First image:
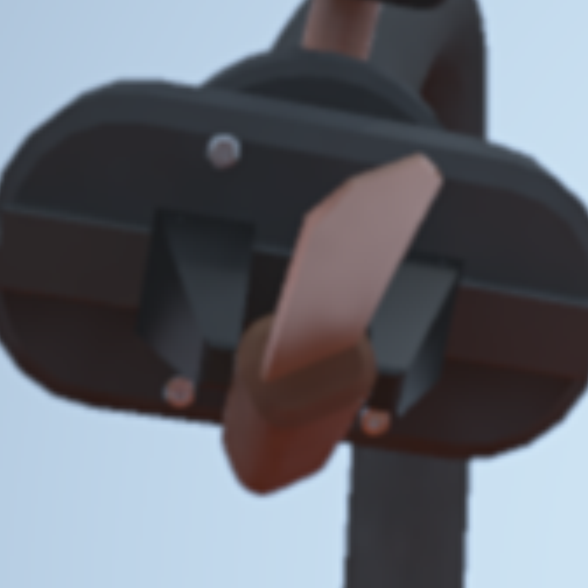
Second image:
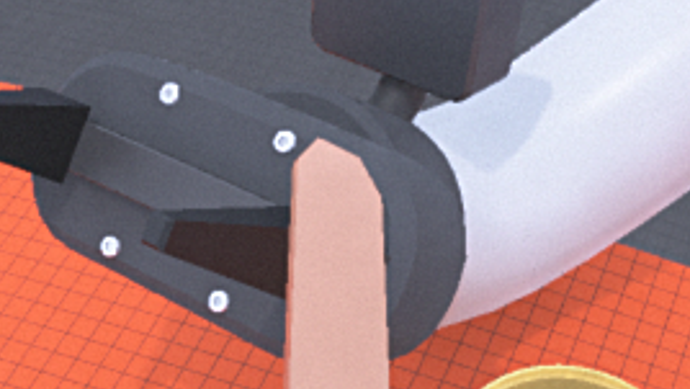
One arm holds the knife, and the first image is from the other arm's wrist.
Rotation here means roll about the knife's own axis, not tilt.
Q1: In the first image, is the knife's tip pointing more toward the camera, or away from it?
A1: toward

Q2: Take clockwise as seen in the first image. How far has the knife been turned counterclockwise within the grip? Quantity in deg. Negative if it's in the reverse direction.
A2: 31
